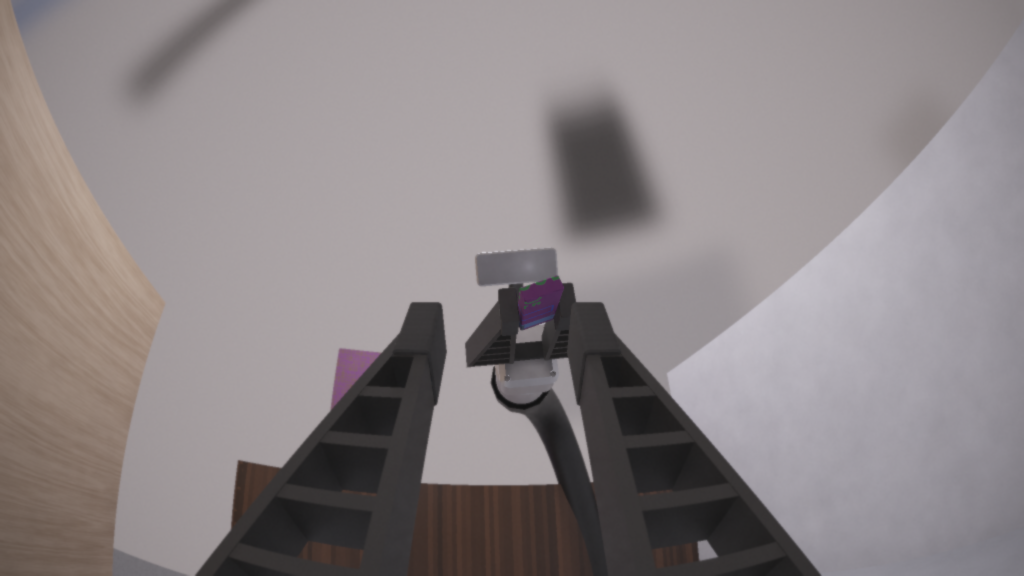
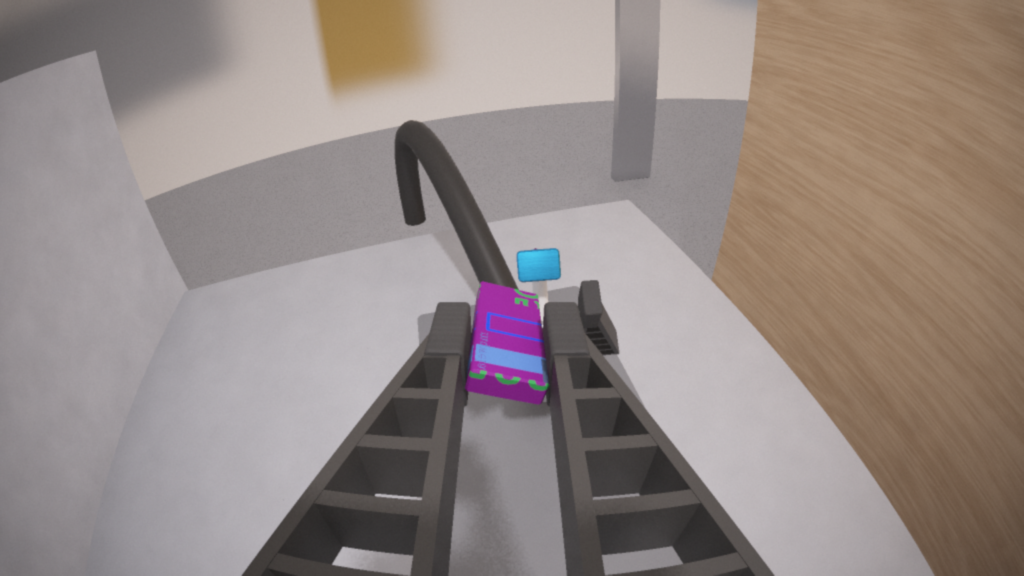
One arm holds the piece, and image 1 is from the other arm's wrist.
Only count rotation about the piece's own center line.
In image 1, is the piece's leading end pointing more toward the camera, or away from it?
Toward

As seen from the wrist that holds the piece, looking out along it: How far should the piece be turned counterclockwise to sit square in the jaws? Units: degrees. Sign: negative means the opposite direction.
15
